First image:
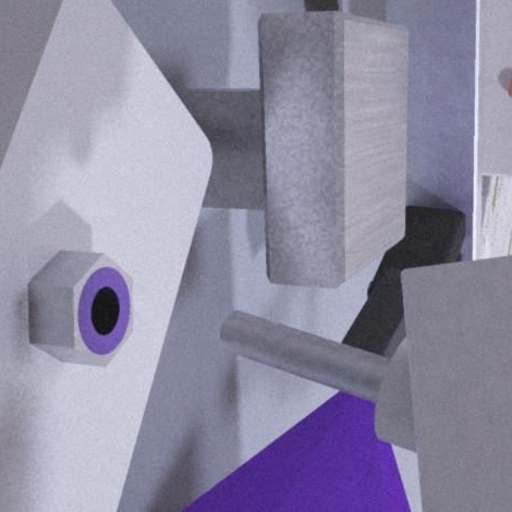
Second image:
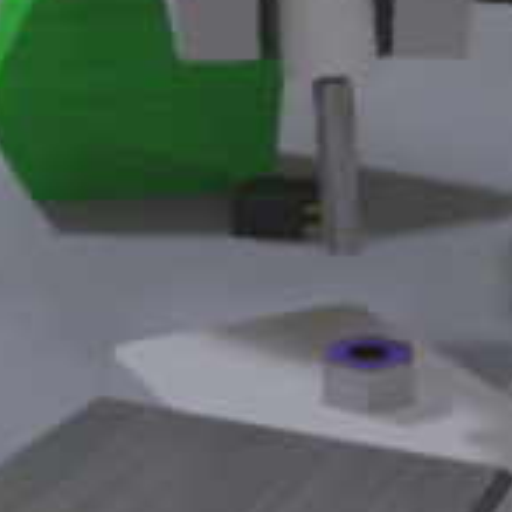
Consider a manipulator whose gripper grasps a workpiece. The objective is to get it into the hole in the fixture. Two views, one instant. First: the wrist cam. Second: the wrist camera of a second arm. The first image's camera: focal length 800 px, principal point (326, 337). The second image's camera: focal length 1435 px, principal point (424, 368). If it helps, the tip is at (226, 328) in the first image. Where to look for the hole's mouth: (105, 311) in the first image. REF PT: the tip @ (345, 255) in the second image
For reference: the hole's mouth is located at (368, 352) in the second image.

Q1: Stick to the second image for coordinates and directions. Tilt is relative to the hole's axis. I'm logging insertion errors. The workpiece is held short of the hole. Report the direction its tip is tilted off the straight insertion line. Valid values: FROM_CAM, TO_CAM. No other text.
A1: TO_CAM

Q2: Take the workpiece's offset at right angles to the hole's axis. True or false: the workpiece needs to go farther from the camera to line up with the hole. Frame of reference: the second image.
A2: True

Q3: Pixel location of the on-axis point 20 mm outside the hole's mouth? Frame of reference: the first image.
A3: (301, 330)

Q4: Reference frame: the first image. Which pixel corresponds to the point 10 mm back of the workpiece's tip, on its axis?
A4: (318, 359)

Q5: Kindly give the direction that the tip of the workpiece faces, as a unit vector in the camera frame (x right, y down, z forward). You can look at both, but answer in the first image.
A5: [-0.87, -0.28, 0.41]

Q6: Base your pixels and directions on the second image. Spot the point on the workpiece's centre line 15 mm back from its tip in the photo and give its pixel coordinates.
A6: (333, 107)

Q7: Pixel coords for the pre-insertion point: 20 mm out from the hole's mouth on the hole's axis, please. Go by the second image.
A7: (368, 169)

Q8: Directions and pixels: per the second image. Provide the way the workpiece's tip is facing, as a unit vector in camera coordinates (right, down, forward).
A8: [0.07, 0.98, 0.18]

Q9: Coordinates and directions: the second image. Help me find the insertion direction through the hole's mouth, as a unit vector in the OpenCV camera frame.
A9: [-0.02, 0.93, 0.38]

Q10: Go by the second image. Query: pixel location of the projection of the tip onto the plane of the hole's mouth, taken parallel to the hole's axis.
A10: (345, 359)

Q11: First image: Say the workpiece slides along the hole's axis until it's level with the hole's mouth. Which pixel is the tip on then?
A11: (122, 318)

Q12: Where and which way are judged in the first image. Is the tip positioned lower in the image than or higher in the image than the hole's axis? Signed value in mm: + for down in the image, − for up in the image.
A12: +0.5
